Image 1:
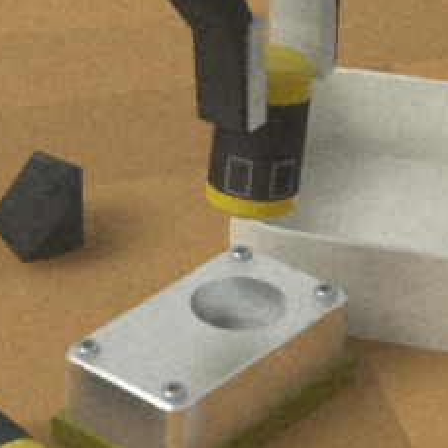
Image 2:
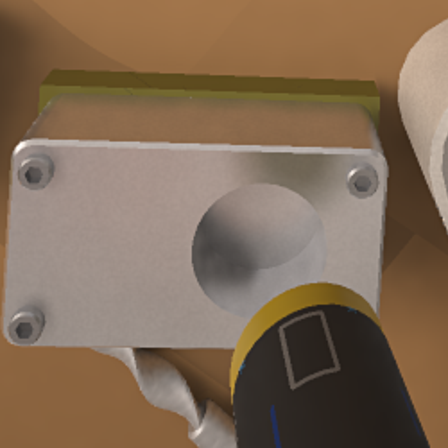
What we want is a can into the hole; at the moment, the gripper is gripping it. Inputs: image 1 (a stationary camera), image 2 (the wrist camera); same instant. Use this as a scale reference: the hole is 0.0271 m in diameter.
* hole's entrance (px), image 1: (238, 303)
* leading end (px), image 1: (250, 204)
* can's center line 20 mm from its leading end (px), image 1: (259, 136)
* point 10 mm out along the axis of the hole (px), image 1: (239, 272)
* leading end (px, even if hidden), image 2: (306, 350)
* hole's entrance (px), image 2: (259, 251)
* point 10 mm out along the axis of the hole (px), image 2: (259, 289)
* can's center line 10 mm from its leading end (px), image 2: (321, 410)
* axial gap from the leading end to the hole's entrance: 27 mm
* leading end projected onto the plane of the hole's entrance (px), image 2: (298, 236)
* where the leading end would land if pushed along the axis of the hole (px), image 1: (247, 288)
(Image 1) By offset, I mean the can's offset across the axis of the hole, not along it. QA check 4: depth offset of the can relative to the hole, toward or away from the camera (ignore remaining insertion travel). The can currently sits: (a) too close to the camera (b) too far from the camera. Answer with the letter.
b
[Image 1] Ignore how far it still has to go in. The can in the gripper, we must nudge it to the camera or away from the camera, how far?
To the camera, 8 mm.
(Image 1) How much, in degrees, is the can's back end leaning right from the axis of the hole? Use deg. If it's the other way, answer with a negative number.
5
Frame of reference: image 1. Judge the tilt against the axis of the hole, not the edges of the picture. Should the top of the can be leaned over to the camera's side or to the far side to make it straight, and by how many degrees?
To the camera's side, 7 degrees.
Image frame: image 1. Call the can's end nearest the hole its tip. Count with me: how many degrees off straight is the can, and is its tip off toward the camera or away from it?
7 degrees, toward the camera.
